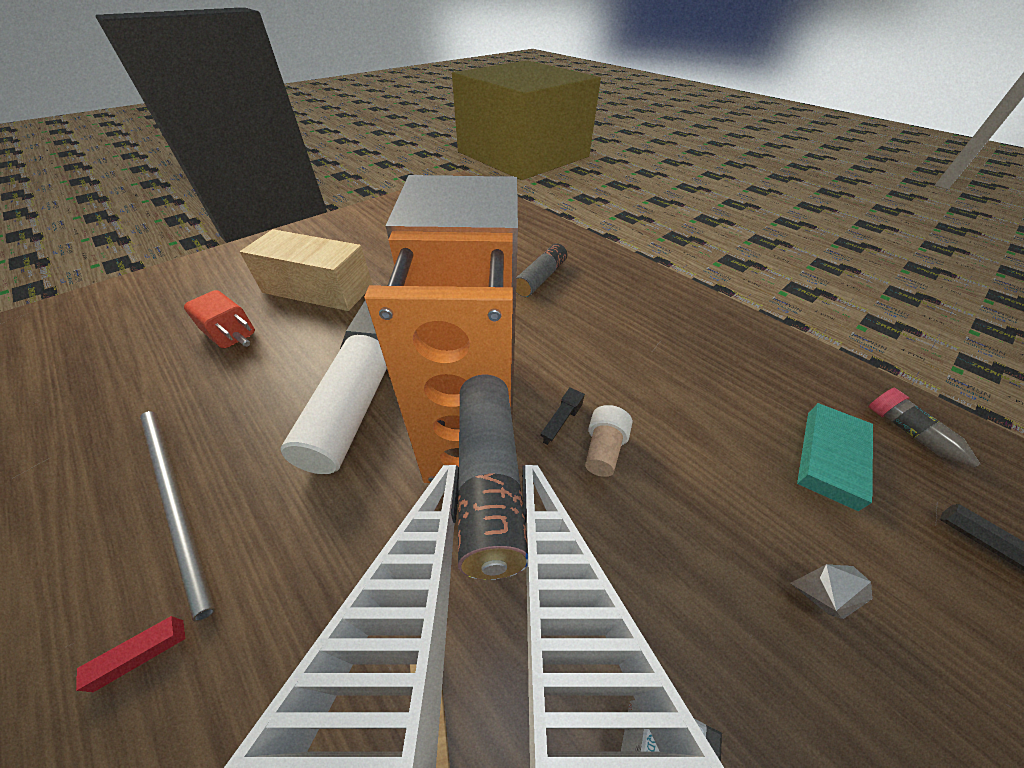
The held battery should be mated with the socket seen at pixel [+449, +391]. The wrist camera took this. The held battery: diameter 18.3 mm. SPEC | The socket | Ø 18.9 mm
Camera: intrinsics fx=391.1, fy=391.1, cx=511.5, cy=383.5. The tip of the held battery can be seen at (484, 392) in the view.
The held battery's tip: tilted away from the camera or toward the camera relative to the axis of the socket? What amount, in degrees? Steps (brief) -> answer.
If it were straight, the held battery would be seen about 49° from end-on
It's seen about 42° from end-on
Its back end leans 49 - 42 = 7° toward the camera, so its tip points away from the camera
Answer: Away, 7°
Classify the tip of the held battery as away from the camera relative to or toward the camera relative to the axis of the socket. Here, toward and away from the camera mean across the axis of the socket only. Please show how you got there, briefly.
Tip at (484, 392), socket at (449, 391)
Gap along the axis ≈ 1.4 mm
Pushed straight in, it lands at (484, 389)
Its miss has a component of 4.9 px toward the camera
Scale that way ≈ 1.71 px/mm
Offset = 4.9 / 1.71 = 2.9 mm
Answer: Toward
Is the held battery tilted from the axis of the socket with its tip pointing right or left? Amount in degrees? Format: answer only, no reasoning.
Left, 4°
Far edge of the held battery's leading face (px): (481, 409)
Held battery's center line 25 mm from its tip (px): (487, 443)
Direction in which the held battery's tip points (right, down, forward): [-0.09, -0.65, 0.75]
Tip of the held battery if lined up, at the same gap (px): (448, 394)
